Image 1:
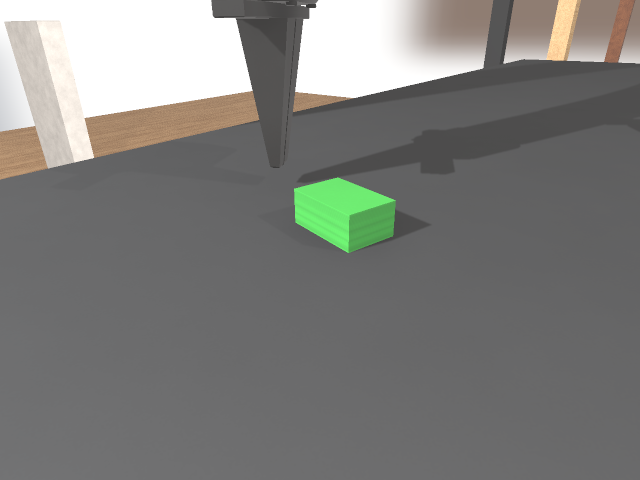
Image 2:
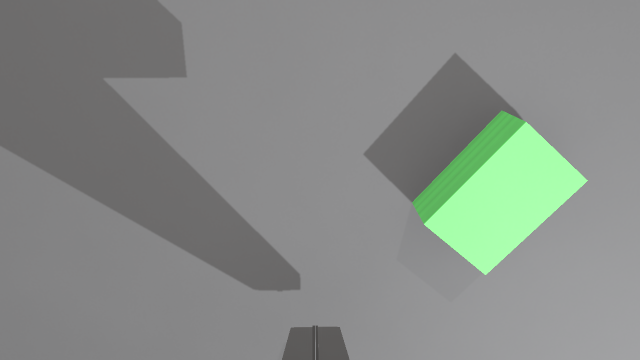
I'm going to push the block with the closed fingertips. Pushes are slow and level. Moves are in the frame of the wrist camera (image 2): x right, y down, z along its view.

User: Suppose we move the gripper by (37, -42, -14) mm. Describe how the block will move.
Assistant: It slides, and turns clockwise by about 20° (seen from above).

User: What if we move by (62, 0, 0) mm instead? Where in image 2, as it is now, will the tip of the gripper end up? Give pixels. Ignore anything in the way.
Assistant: (523, 332)

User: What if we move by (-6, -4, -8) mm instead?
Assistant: (293, 326)
